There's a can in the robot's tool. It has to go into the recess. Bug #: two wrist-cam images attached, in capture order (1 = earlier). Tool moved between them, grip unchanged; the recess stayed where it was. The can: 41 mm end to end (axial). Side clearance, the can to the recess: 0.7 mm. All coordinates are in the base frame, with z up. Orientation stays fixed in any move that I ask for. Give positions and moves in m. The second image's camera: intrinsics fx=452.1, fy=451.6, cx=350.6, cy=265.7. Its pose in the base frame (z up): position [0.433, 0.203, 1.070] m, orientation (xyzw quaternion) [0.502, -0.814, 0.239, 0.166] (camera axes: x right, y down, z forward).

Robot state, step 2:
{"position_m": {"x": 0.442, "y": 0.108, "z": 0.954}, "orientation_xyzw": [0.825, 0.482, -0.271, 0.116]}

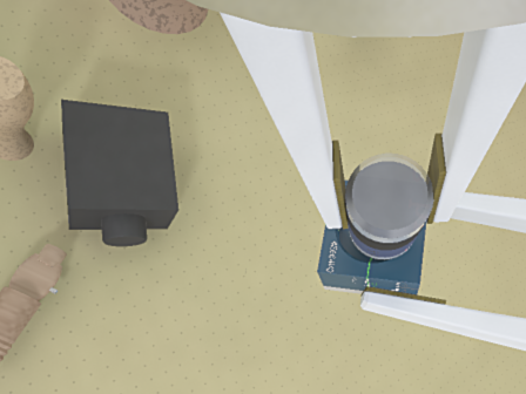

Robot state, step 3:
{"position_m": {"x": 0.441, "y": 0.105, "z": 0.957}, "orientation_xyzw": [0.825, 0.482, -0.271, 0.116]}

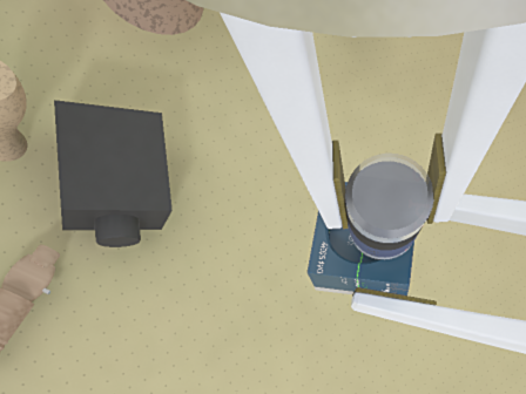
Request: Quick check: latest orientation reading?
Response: [0.825, 0.482, -0.271, 0.116]

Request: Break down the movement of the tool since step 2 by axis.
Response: {"x": -0.001, "y": -0.003, "z": 0.003}

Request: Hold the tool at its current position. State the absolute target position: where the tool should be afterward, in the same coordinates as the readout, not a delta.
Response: {"x": 0.441, "y": 0.105, "z": 0.957}

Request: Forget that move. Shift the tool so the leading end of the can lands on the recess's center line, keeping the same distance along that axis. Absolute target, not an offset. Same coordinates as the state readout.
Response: {"x": 0.445, "y": 0.110, "z": 0.953}
